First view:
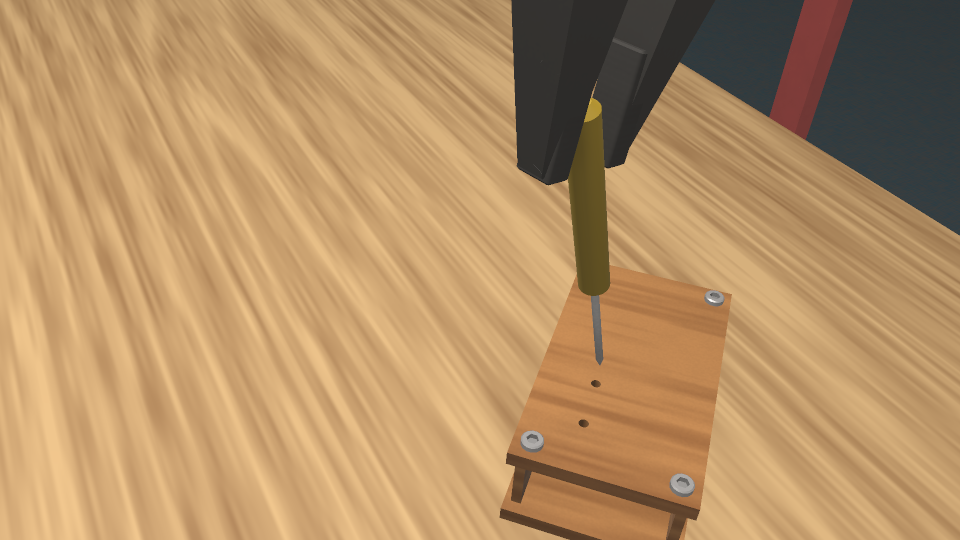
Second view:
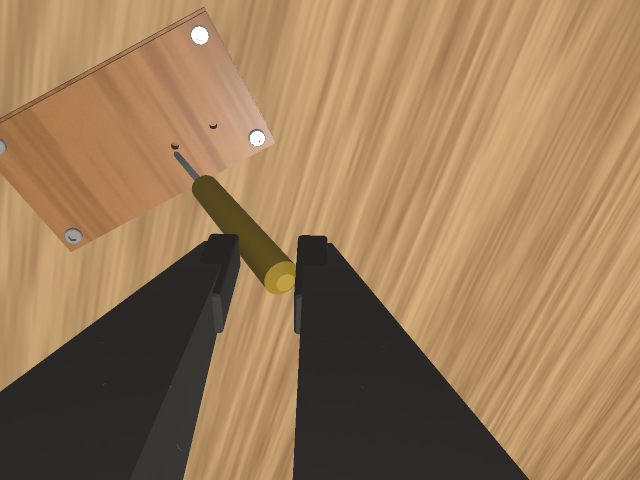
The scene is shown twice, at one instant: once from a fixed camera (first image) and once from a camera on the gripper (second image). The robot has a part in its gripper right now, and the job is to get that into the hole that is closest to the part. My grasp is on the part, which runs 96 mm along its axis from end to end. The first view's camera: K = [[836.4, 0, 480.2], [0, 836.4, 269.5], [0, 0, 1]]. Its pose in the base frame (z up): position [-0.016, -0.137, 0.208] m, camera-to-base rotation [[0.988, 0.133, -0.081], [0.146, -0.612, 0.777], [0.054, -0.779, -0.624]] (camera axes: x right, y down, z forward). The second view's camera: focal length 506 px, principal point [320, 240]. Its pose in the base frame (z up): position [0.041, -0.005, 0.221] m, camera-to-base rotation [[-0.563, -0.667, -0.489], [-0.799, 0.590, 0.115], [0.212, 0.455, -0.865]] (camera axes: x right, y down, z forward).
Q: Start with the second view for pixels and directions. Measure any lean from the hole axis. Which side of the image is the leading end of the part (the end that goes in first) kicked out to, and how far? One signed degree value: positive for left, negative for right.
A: 16°
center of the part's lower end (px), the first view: [599, 364]
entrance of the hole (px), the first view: [595, 383]
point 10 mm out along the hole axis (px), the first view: [600, 359]
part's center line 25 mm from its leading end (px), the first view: [596, 312]
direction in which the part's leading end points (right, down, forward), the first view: [0.15, 0.64, 0.75]
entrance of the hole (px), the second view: [174, 145]
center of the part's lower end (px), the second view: [174, 152]
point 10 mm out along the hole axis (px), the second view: [173, 154]
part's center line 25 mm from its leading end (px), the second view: [193, 174]
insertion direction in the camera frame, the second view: [-0.21, -0.46, 0.86]
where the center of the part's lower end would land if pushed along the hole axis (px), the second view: [175, 145]
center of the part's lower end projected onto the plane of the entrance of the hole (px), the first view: [596, 384]
